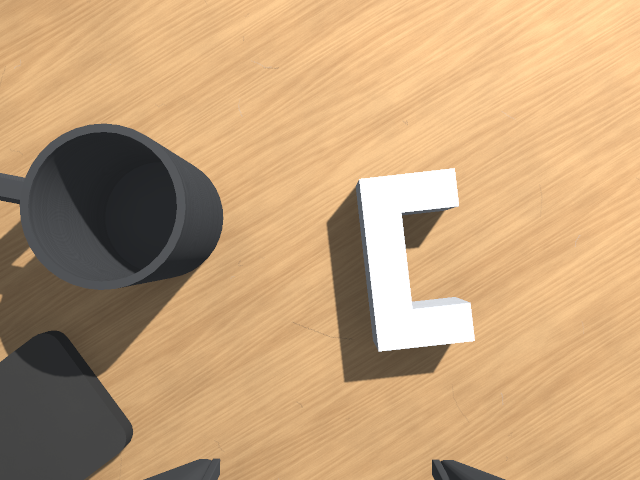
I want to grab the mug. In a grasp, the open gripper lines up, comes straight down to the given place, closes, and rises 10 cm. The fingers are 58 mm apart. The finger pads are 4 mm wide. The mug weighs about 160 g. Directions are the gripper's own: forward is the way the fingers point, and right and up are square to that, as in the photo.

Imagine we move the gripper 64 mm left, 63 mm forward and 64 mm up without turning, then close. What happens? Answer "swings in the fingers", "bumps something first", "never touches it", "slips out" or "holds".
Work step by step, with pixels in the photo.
Open fingertips: [95, 238] and [238, 238]
Their height above the table: 78 mm
Way in: clear.
Between the pads: nothing. They close 2 mm short of it.
Answer: never touches it
